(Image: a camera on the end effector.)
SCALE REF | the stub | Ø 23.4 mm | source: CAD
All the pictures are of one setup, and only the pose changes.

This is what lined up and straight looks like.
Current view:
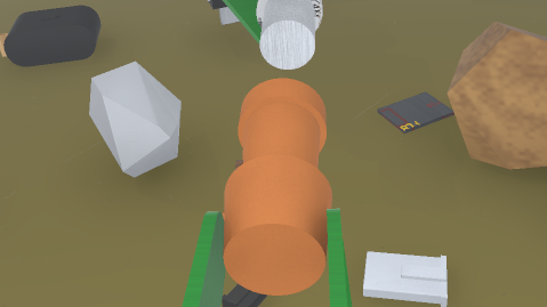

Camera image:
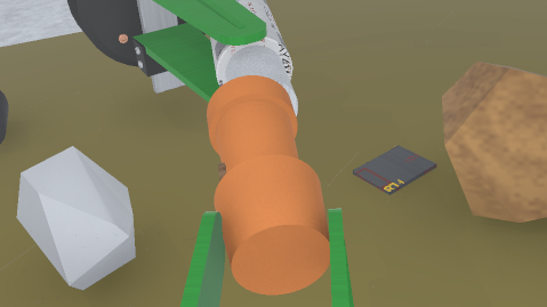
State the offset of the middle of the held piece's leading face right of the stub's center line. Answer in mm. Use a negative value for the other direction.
-5.7
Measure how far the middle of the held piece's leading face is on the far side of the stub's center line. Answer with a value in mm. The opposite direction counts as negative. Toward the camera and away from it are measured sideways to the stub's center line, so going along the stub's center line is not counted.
-2.0

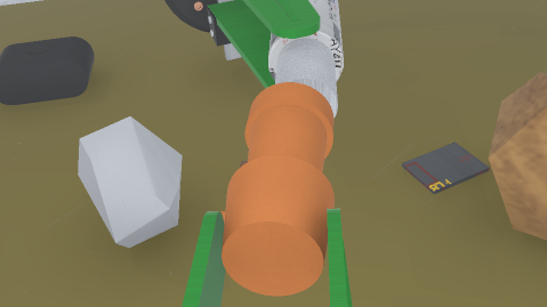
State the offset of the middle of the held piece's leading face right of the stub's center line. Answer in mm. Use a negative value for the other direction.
-4.9
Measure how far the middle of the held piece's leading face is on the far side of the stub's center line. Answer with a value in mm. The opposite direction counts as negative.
0.2

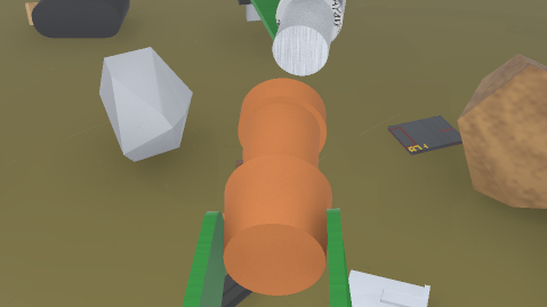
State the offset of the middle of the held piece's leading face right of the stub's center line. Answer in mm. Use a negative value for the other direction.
0.0
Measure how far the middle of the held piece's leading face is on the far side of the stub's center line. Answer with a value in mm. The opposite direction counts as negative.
0.0

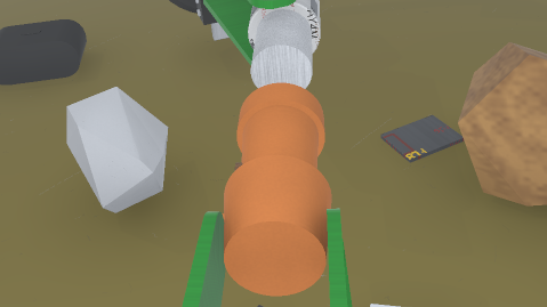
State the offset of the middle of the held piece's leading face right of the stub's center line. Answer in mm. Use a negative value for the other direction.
1.2
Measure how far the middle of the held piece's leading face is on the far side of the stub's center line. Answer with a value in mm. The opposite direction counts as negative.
5.5

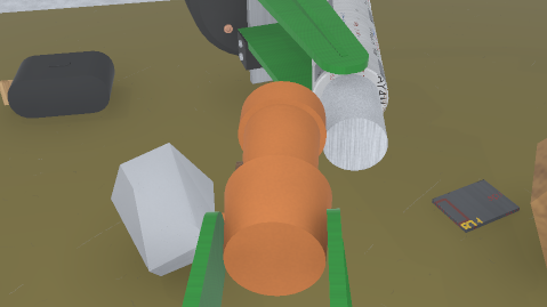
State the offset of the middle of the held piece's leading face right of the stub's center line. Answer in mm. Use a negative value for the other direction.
-25.4
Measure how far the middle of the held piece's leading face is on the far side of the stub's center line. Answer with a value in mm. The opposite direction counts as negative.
-12.7
